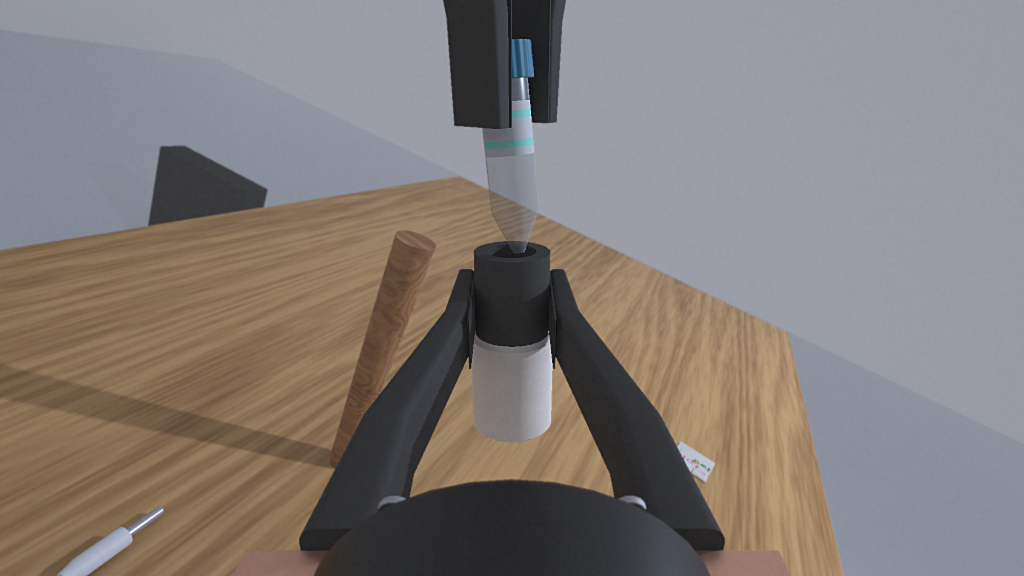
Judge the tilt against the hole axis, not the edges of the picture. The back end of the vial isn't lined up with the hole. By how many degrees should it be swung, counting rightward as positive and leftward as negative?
+5°

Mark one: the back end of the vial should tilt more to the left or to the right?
right

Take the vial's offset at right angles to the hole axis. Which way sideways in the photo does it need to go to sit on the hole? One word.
left

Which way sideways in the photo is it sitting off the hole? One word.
right

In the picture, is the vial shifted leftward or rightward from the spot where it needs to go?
It's shifted rightward.

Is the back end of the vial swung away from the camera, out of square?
Yes

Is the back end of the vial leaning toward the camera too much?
No

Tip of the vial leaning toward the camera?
Yes

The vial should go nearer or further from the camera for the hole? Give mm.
Further, 4.6 mm.

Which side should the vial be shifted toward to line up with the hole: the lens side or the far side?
the far side
